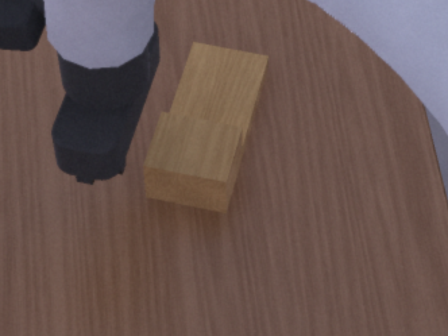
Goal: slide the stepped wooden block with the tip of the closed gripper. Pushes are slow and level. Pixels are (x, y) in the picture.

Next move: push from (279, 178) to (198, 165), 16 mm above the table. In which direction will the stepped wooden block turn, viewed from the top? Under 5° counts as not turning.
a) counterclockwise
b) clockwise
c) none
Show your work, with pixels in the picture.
In the picture, it goes mostly left.
The center of mass is at (203, 136).
The push's line passes below the center of mass.
Pushing left, below the center of mass, turns it clockwise.
Answer: b
